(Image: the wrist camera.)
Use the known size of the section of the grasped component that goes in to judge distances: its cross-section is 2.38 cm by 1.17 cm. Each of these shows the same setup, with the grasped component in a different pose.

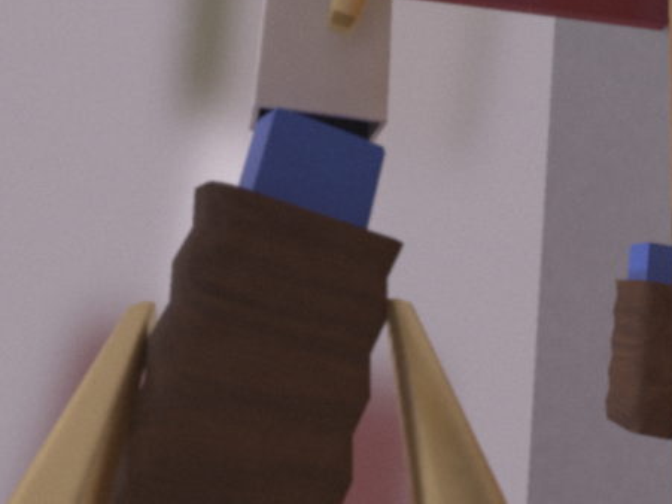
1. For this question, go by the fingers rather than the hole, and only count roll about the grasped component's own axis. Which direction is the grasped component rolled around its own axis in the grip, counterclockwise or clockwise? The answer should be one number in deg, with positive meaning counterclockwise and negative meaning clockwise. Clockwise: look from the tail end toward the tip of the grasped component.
-22.9
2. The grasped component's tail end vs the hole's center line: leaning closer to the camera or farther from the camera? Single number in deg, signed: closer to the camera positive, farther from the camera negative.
-3.8
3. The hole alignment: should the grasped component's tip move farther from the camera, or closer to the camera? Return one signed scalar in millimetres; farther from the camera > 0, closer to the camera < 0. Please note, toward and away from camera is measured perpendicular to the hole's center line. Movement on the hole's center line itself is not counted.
+8
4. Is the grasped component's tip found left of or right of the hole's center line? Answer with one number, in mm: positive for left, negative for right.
-1
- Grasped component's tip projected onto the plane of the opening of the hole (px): (323, 112)

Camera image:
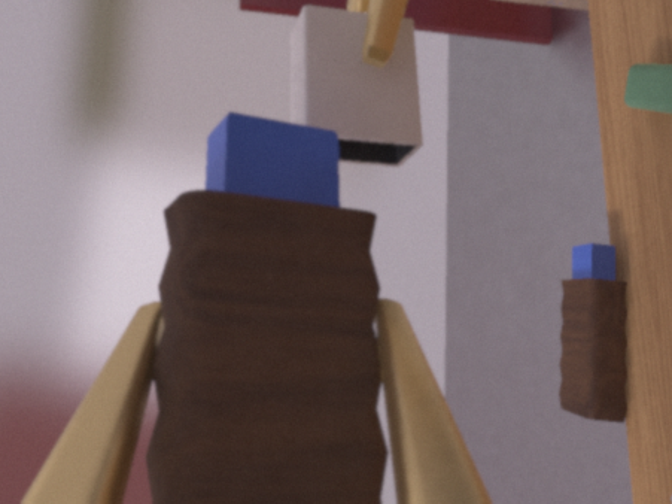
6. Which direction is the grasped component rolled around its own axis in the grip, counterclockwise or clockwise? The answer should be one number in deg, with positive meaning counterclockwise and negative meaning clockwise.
-26.4
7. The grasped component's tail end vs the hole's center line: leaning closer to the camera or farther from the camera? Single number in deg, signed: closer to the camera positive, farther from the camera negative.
0.0
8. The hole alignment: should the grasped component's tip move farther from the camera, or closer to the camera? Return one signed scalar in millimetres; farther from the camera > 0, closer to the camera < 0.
+19
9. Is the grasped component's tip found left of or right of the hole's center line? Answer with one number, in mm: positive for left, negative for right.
+18
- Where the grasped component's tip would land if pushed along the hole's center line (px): (273, 118)

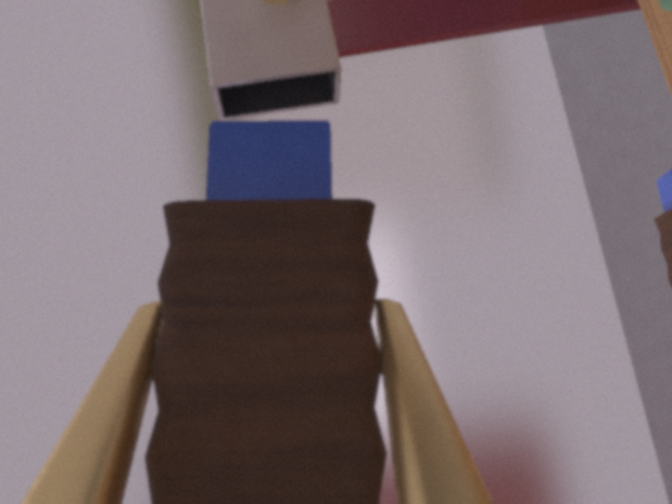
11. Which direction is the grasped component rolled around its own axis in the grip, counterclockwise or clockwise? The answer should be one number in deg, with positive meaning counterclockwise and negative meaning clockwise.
0.0
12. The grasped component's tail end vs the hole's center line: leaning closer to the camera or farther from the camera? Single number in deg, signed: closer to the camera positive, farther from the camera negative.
-4.8
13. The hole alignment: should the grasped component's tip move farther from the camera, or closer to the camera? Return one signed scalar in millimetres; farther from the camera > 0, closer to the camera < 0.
+5
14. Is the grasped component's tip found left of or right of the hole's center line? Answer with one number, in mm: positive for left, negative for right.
+3
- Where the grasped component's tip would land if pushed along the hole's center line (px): (264, 85)

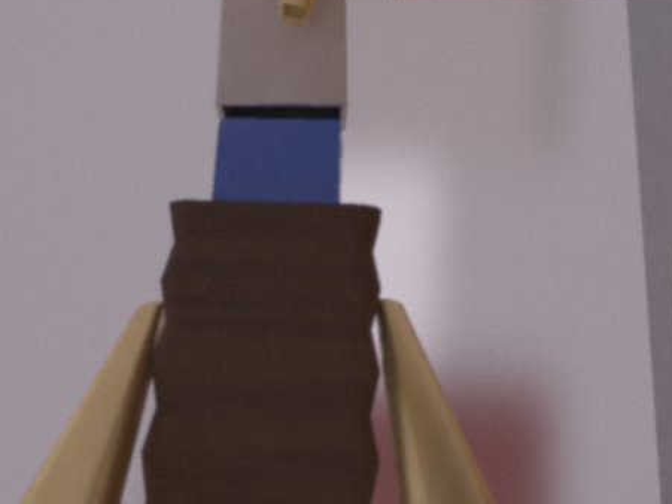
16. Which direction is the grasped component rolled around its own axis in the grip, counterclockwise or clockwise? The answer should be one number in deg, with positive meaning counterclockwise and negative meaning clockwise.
+3.5
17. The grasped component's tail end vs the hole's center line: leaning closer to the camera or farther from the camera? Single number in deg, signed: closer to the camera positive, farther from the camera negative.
-2.0
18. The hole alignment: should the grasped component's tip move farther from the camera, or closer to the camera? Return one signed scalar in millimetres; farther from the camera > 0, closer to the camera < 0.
+9
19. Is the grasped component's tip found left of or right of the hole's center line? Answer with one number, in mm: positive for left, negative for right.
0
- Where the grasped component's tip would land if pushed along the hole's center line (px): (283, 101)

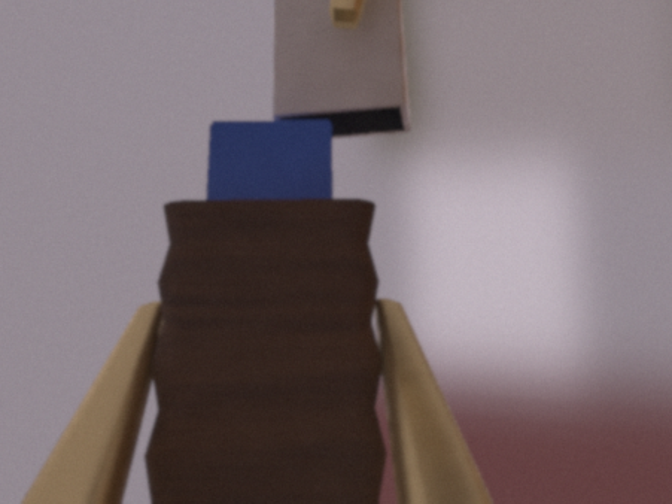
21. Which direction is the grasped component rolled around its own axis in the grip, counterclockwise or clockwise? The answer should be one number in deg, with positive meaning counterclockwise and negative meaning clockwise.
0.0
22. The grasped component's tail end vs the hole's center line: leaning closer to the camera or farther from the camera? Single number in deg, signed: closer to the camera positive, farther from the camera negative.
+0.1
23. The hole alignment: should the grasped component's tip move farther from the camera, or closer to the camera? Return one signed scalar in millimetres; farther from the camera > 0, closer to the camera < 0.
+5
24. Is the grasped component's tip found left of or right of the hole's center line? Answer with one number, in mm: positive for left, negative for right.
+15
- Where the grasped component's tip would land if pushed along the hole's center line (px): (272, 115)

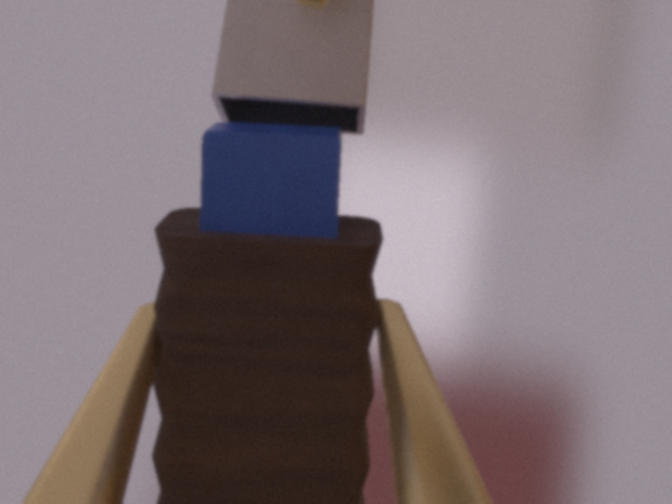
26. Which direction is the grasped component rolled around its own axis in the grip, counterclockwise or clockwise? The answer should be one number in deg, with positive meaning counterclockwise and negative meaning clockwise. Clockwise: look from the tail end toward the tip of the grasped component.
+2.5
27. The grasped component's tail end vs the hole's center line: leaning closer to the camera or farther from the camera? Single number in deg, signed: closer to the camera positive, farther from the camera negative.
-28.2
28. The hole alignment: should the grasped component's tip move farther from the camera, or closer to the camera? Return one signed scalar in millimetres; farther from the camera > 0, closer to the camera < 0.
+4
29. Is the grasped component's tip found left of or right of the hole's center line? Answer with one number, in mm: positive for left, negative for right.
+2
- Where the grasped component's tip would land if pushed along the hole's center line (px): (278, 104)
